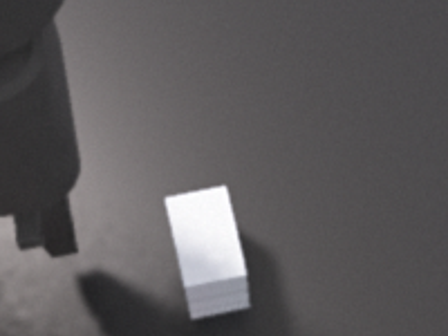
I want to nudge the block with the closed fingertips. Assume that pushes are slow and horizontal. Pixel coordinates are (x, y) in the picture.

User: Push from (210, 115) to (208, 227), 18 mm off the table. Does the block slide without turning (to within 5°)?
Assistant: Yes.

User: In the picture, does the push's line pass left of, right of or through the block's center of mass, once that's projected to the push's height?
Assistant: Through it

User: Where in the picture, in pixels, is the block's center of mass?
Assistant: (208, 253)

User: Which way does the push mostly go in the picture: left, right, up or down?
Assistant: down
